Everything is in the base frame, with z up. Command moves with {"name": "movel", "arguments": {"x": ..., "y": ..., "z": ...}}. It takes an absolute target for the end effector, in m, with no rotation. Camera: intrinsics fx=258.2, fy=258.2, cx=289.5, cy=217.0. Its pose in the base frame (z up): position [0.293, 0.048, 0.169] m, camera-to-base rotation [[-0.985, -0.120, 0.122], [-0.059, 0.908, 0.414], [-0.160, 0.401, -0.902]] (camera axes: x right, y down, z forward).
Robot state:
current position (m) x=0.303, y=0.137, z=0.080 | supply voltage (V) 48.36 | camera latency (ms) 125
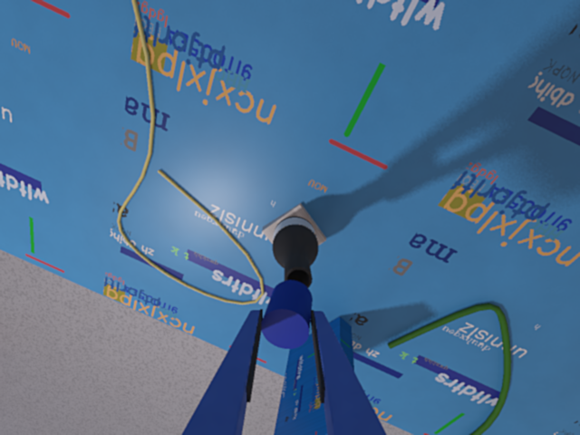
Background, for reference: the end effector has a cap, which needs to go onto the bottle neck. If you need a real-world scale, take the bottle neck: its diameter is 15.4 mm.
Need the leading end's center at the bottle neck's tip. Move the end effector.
{"name": "movel", "arguments": {"x": 0.301, "y": 0.134, "z": 0.069}}
